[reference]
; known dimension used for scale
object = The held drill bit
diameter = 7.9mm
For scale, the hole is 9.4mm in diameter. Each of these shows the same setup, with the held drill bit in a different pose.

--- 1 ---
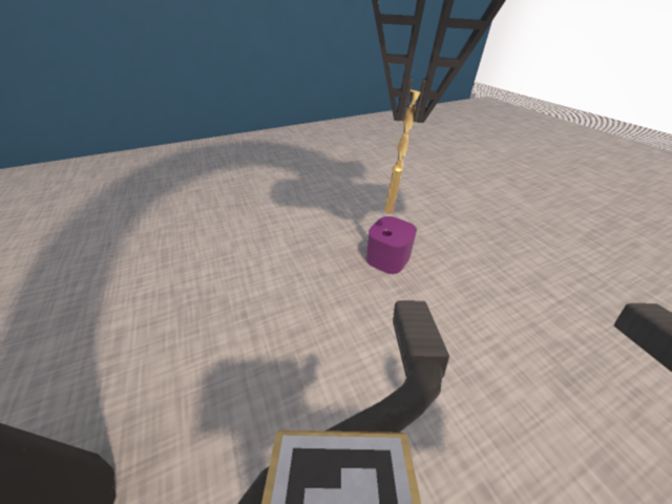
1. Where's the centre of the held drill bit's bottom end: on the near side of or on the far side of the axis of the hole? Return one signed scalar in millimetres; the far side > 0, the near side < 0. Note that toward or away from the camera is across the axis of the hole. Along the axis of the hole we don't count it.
1.7
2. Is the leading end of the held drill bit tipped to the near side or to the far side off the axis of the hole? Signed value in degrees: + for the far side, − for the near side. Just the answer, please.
2.8
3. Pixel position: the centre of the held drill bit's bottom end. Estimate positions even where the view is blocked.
(388, 211)
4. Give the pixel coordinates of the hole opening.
(386, 232)
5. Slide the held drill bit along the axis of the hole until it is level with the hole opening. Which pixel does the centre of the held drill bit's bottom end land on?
(385, 231)

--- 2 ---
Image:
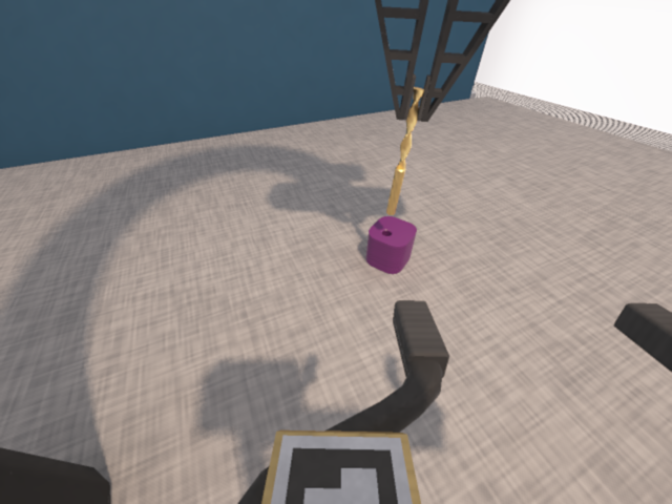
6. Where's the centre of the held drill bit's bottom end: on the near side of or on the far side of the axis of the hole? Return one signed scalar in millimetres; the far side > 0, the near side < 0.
-4.9
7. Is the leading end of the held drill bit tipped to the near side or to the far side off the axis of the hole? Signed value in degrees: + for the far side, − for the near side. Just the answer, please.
3.7
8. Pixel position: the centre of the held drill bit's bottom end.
(390, 213)
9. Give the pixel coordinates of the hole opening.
(386, 232)
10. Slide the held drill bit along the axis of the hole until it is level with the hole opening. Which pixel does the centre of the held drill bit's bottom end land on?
(386, 235)

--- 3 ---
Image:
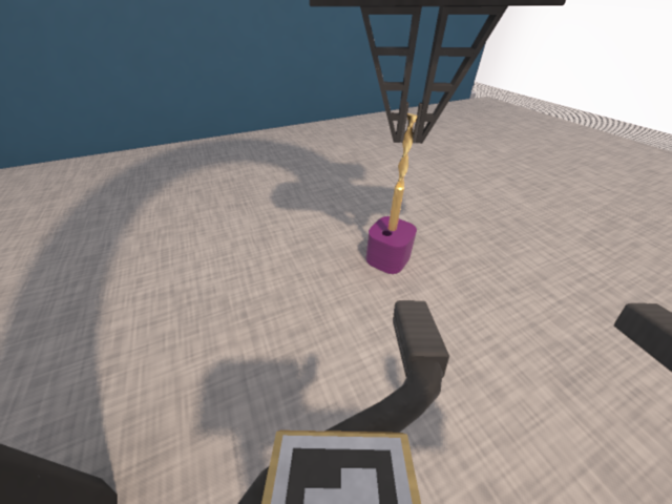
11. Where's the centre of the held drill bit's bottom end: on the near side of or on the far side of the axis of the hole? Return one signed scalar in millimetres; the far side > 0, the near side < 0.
-4.5
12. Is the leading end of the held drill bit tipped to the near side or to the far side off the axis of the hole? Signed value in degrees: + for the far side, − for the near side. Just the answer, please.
0.0
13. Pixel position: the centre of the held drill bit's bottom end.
(392, 229)
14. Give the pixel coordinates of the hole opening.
(386, 232)
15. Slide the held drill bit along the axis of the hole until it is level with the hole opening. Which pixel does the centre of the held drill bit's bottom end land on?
(391, 236)

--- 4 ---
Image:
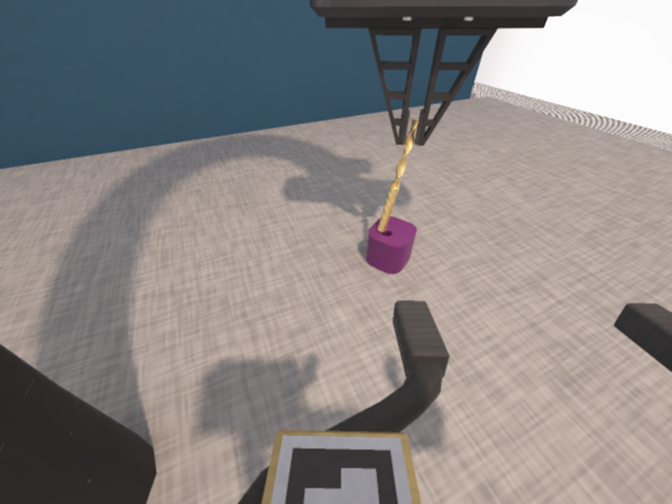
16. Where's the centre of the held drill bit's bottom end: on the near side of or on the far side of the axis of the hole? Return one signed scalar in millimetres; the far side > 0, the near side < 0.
0.5
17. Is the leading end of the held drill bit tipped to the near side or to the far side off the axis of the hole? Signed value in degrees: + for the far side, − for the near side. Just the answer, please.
-13.8
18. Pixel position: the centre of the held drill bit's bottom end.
(381, 230)
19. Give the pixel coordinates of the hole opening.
(386, 232)
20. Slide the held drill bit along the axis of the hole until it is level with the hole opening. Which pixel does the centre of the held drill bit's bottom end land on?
(381, 231)

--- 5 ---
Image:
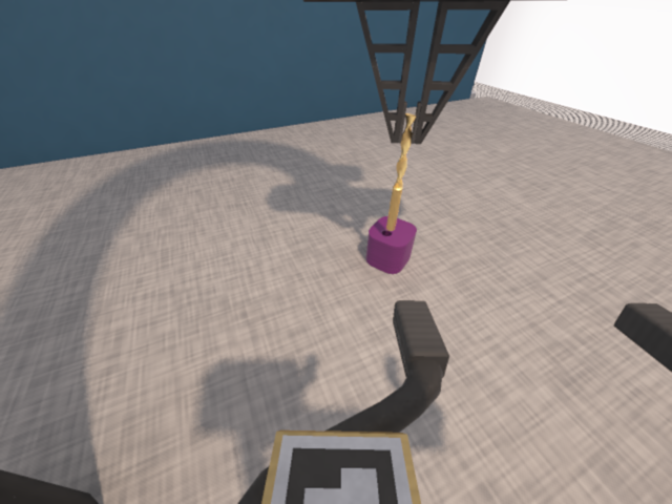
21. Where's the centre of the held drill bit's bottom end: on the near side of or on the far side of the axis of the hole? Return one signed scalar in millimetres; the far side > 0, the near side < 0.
-7.4
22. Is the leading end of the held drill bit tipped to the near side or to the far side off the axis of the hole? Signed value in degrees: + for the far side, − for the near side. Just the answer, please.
2.9
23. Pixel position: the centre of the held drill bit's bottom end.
(390, 228)
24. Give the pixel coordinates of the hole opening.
(386, 232)
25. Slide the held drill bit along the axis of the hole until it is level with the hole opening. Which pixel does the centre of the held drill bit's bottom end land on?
(388, 237)
